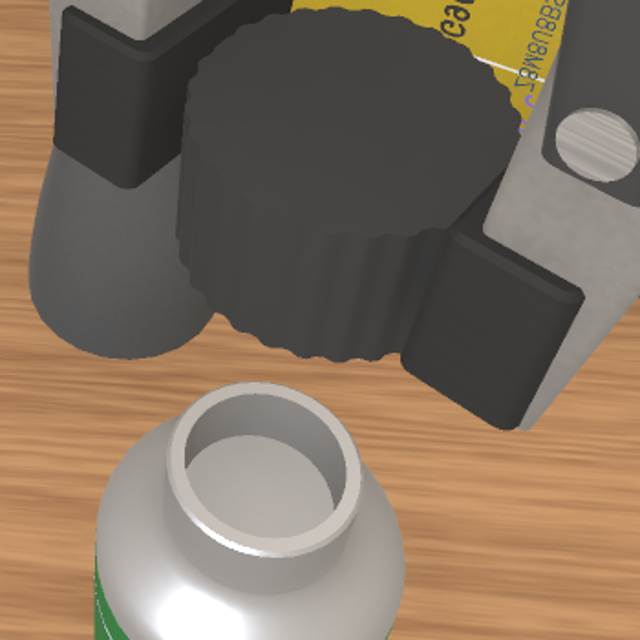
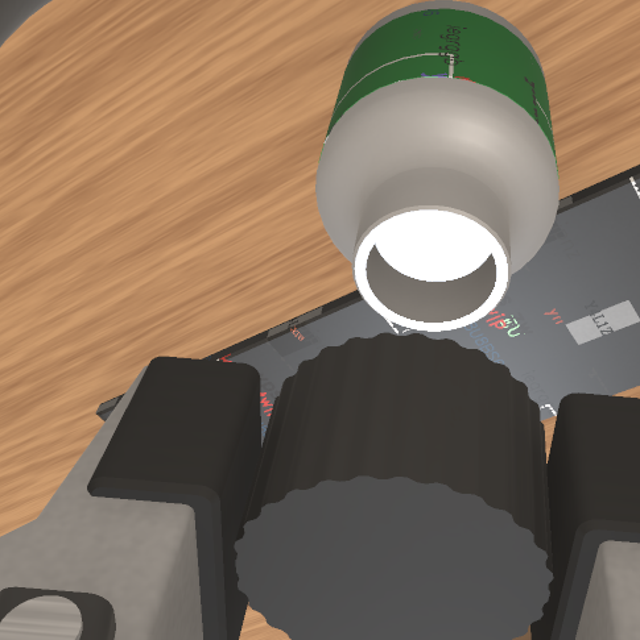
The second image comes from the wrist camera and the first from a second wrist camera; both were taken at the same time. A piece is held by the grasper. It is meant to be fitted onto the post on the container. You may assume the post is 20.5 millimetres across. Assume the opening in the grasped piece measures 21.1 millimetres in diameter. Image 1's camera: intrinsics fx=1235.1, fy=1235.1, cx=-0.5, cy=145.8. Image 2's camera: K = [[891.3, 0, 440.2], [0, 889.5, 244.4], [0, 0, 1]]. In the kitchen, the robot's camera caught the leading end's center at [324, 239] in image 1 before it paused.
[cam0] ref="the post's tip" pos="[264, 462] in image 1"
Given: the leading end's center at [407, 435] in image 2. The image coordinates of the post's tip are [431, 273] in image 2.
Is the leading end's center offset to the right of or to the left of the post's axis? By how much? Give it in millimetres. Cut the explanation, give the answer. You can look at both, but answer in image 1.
0.9 mm right
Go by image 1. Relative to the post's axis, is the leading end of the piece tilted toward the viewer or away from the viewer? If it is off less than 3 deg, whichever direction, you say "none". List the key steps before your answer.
If it were straight, the piece would be seen about 40° from end-on
It's seen about 41° from end-on
Its rear end leans 41 - 40 = 1° away from the viewer, so its leading end points toward the viewer
Answer: none
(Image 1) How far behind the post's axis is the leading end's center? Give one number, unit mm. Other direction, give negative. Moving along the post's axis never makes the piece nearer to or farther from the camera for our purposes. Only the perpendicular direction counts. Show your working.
Image 1: leading end at [324, 239], post at [264, 462]
Image 2: leading end at [407, 435], post at [431, 273]
Let g be the gap along the axis, d the offset away from image 1's camera, and s the offset to the right in image 1
s ≈ 0.9 mm
In image 1 it looks 20.1 mm out along the axis: 0.5 g + 0.87 d - 0.01 s = 20.1
In image 2 it looks 15.6 mm out along the axis: 0.62 g - 0.72 d - 0.31 s = 15.6
Solving: g = 31.5 mm, d = 5.0 mm
Answer: 5.0
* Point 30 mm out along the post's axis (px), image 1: [301, 291]
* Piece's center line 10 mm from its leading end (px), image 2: [398, 522]
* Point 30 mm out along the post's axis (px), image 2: [417, 456]
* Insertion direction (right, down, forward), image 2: [0.04, -0.59, 0.81]
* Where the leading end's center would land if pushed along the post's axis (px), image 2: [424, 241]
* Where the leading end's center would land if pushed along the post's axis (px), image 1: [282, 425]
